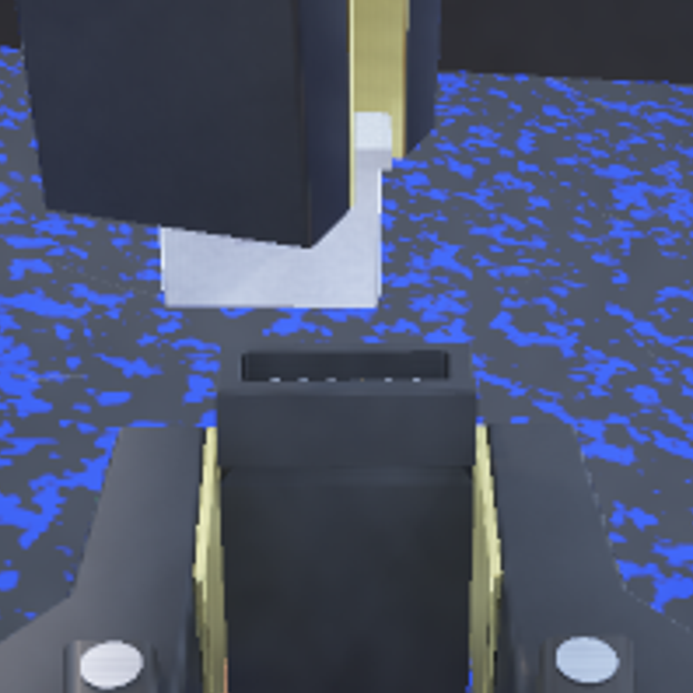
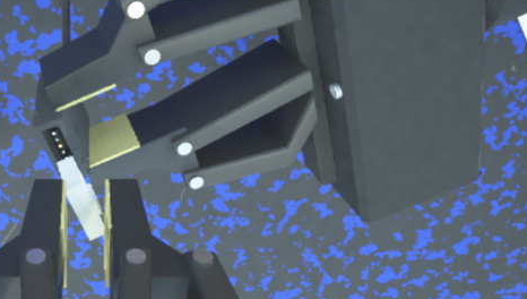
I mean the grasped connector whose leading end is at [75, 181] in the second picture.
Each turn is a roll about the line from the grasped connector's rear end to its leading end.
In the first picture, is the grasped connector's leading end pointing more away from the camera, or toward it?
away
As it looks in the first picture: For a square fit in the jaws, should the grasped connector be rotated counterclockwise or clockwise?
clockwise
